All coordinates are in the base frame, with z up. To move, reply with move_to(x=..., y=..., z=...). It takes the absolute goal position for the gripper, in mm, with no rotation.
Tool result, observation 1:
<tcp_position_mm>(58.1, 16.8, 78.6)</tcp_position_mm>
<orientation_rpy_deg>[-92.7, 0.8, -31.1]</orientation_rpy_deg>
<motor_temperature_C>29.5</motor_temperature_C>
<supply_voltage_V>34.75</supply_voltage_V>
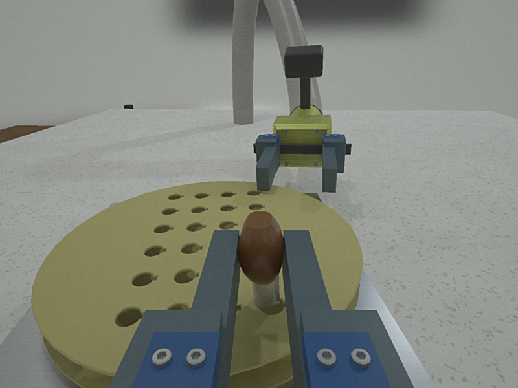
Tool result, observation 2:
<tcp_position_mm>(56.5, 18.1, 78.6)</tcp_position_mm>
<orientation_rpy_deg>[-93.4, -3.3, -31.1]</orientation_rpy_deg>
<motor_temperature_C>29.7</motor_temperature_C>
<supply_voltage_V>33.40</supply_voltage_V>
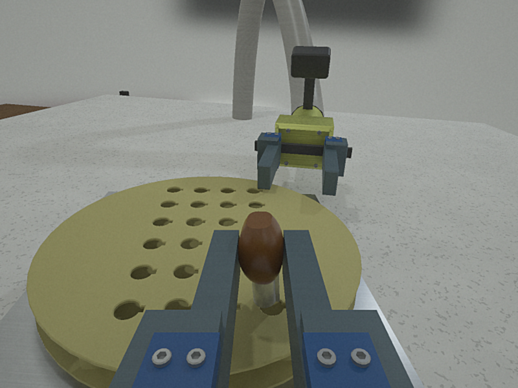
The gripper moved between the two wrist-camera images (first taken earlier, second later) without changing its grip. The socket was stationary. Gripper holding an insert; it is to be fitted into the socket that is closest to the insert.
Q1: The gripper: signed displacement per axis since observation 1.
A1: (-1.6, 1.3, 0.0)
